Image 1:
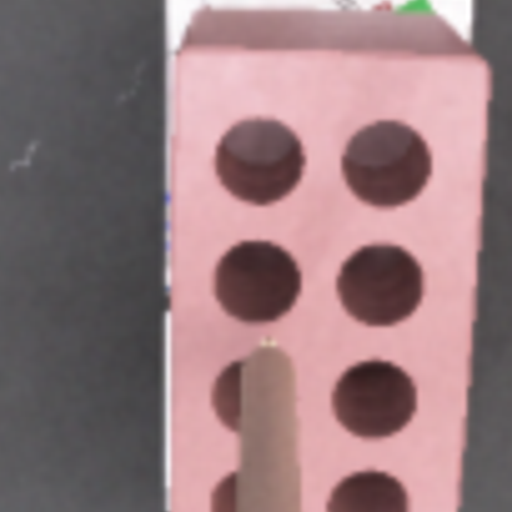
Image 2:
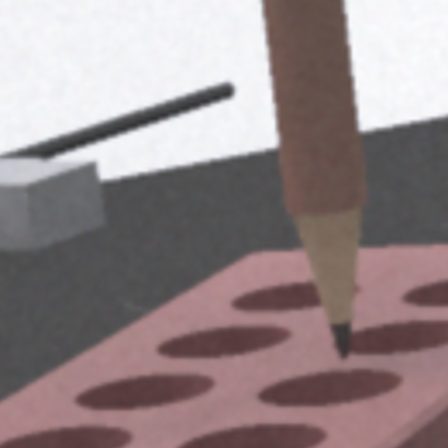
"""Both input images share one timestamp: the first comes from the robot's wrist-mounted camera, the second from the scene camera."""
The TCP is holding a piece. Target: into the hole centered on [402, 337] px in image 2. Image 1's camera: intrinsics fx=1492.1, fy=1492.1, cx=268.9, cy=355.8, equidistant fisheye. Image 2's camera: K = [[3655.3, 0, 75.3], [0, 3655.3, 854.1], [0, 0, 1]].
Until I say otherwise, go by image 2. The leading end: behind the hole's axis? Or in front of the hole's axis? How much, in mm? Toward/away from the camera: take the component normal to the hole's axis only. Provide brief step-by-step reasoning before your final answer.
Image 2: leading end at [344, 358], hole at [402, 337]
Image 1: leading end at [268, 338], hole at [254, 397]
Let g be the gap along the axis, d the offset away from image 2's camera, and s the offset to the right in image 2
s ≈ -5.4 mm
In image 2 it looks -1.3 mm out along the axis: 0.98 g + 0.22 d = -1.3
In image 1 it looks -8.6 mm out along the axis: 0.38 g + 0.86 d + 0.35 s = -8.6
Solving: g = 0.5 mm, d = -8.0 mm
Final answer: In front, 8.0 mm

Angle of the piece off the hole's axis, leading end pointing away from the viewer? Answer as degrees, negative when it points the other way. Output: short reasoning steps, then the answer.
Leading end at [344, 358]
30 mm back along its center line: [305, 23]
If it were straight, that would be at [308, 21]
The difference has a component of 1.3 px toward the viewer
At about 1.61 px/mm, that's 1.3 / 1.61 = 0.8 mm
Its tail end leans asin(0.8 / 30) = 2° that way, so its leading end points away from the viewer
Final answer: 2

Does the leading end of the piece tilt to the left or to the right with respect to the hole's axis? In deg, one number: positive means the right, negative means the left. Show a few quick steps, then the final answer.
Leading end at [344, 358]
30 mm back along its center line: [305, 23]
If it were straight, that would be at [308, 21]
The difference has a component of 2.9 px to the left
At about 11.55 px/mm, that's 2.9 / 11.55 = 0.3 mm
Its tail end leans asin(0.3 / 30) = 1° that way, so its leading end points to the right
Final answer: 1

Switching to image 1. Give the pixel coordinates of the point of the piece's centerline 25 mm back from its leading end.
[268, 399]

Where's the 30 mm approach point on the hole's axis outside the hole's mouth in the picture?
[252, 484]

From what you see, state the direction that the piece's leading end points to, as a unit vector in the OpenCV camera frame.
[0.00, -0.33, 0.94]

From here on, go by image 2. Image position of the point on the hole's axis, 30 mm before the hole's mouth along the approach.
[368, 7]

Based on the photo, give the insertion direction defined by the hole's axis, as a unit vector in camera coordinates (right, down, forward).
[0.13, 0.93, 0.34]

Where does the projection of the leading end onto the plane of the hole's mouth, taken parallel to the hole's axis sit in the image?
[345, 364]

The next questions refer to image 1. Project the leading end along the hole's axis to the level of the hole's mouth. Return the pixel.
[268, 337]

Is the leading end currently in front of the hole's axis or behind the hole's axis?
In front

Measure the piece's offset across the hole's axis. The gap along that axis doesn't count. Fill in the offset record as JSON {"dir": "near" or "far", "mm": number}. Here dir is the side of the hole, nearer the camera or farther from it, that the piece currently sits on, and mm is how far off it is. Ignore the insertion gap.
{"dir": "near", "mm": 9.5}
